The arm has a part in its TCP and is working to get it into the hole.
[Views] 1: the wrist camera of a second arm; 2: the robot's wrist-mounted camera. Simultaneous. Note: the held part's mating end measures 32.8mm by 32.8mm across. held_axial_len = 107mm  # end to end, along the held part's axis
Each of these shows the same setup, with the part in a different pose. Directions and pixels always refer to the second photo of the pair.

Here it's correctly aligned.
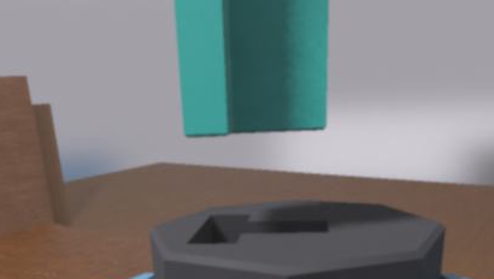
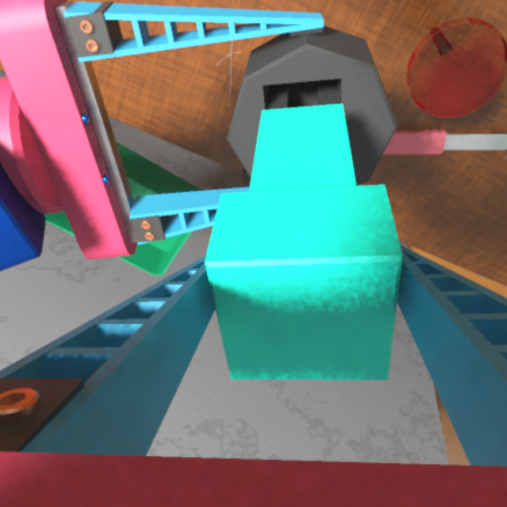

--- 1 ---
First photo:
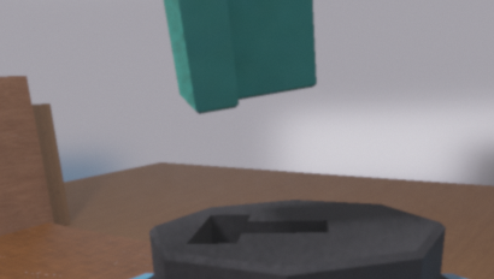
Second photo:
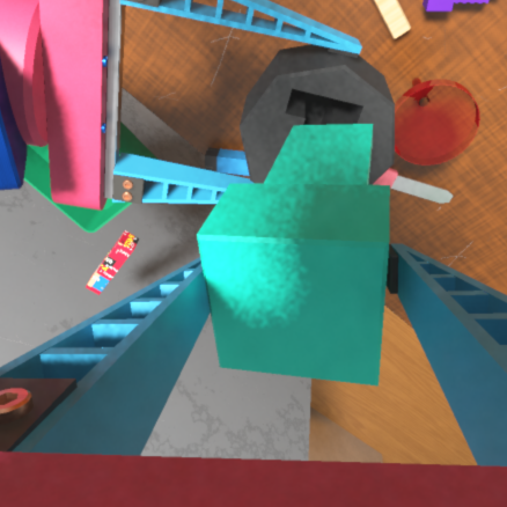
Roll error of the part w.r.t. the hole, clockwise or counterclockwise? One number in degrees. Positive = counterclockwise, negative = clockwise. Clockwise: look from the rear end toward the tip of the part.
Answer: 19

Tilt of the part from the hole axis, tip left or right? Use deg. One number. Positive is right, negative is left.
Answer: 8

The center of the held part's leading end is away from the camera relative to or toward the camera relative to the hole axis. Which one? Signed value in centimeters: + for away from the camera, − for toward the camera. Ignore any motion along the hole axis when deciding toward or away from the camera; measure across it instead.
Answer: -0.1

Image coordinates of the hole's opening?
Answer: x=316, y=131

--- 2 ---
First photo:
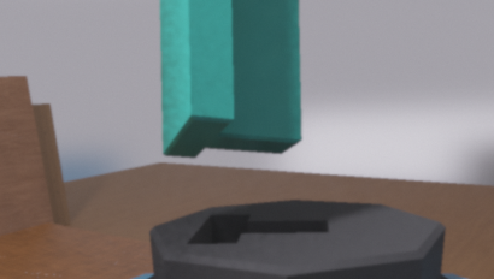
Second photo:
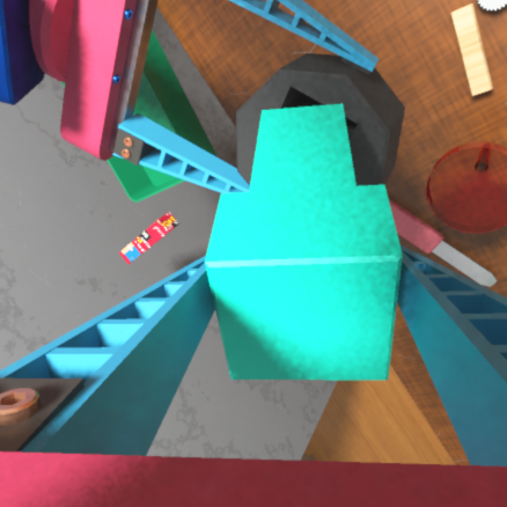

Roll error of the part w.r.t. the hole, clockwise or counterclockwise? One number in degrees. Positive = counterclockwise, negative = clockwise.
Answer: 27

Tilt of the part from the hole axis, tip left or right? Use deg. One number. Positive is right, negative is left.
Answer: -19

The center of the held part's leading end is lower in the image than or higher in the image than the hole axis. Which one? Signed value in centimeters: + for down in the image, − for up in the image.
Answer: -0.5

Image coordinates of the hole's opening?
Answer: x=307, y=137

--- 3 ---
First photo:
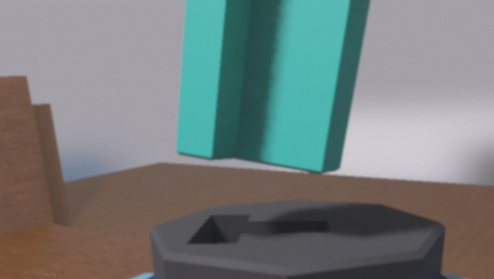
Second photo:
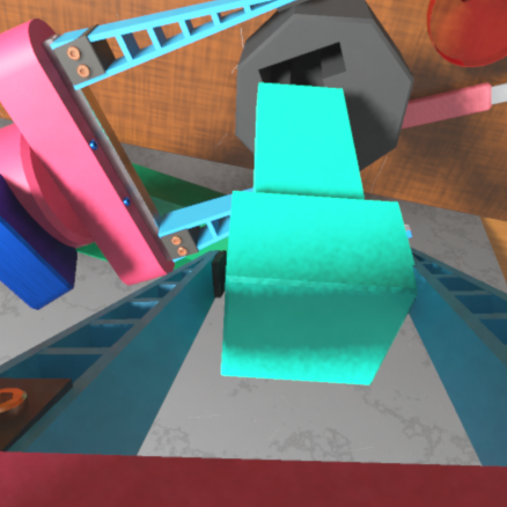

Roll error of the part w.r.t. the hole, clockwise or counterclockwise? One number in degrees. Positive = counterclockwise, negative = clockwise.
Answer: -24

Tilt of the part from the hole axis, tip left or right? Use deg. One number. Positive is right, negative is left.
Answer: -3

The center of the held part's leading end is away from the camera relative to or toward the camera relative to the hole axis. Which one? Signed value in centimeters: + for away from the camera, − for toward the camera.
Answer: 0.4

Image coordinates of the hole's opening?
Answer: x=308, y=95

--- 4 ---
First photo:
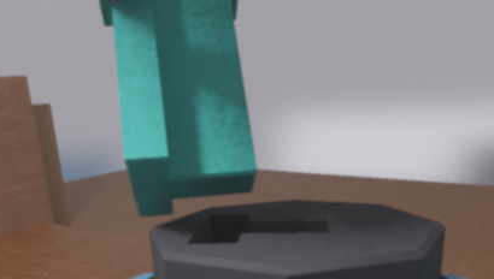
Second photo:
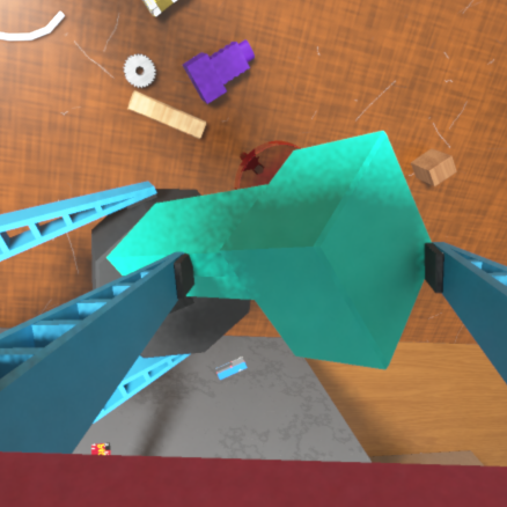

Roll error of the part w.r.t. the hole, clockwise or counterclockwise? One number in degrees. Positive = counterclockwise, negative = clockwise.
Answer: 15

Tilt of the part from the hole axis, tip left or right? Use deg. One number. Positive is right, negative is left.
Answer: -33

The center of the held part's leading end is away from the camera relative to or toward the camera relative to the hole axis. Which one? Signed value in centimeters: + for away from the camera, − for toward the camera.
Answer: -1.8

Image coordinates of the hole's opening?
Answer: x=167, y=279
